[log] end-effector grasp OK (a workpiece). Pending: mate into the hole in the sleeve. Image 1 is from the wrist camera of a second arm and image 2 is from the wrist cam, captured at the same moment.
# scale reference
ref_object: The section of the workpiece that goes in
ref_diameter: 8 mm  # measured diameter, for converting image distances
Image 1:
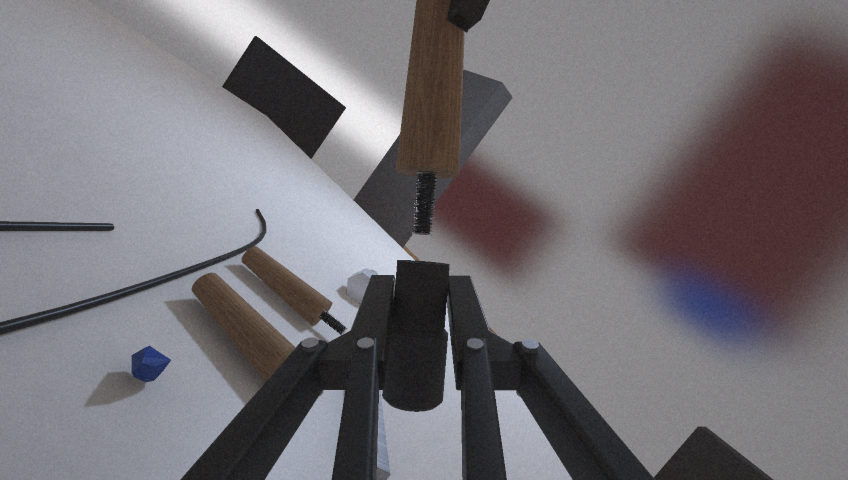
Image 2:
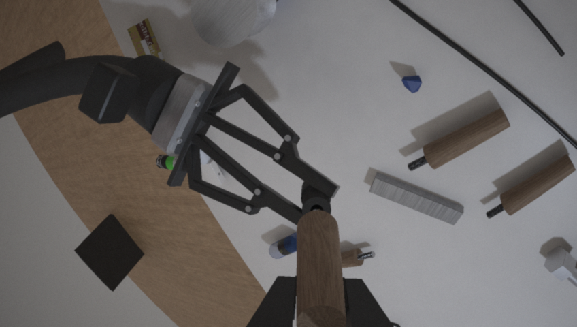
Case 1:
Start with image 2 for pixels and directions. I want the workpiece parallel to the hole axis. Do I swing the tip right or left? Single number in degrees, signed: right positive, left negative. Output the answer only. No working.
-0.1
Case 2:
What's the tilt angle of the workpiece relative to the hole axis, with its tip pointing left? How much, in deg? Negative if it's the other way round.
-0.1
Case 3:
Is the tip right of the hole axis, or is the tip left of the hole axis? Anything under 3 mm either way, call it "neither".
neither
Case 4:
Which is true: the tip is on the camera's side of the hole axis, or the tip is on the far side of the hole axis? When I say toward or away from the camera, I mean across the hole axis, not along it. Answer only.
Camera's side
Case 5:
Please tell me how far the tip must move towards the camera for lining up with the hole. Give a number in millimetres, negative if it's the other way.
-1.5
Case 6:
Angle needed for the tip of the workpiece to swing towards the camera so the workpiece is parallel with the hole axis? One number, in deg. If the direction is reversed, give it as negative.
0.0
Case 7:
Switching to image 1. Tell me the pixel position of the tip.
(422, 234)
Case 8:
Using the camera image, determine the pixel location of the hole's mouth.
(423, 262)
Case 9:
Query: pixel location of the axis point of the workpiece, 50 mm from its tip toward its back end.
(433, 100)
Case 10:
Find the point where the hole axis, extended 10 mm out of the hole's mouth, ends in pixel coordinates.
(425, 235)
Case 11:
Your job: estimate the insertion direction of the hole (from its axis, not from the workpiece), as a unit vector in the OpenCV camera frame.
[-0.08, 1.00, -0.01]
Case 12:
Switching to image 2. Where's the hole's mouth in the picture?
(316, 210)
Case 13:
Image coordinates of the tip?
(316, 214)
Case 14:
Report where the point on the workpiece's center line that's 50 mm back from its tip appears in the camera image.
(318, 252)
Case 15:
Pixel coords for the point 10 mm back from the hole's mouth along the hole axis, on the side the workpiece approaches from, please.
(317, 216)
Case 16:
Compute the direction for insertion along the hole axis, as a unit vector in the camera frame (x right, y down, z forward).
[0.07, -0.22, 0.97]
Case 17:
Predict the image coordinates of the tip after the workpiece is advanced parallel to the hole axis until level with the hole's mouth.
(316, 208)
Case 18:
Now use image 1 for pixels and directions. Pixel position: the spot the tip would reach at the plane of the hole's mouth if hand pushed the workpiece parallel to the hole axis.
(420, 262)
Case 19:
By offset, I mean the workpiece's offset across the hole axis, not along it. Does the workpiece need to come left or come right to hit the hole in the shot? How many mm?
Right, 1.2 mm
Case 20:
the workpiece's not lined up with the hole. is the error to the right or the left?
to the left
